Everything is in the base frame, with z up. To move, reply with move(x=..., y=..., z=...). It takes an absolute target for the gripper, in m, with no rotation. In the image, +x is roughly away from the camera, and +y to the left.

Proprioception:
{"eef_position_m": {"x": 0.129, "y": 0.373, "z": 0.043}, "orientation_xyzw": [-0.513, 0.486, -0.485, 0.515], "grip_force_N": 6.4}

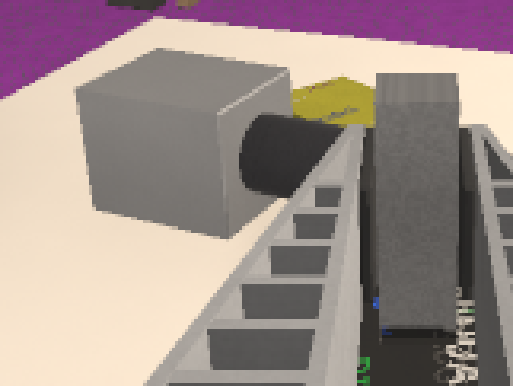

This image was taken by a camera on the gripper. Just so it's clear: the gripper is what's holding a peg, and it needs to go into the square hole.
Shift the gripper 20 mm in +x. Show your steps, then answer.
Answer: Now at {"x": 0.129, "y": 0.373, "z": 0.043}
Move by {"x": 0.020, "y": 0.000, "z": 0.000}
x: 0.129 + 0.020 = 0.149
y: 0.373 + 0.000 = 0.373
z: 0.043 + 0.000 = 0.043
Final answer: move(x=0.149, y=0.373, z=0.043)
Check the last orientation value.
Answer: [-0.513, 0.486, -0.485, 0.515]
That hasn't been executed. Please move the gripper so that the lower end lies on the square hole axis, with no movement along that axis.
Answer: move(x=0.129, y=0.373, z=0.043)
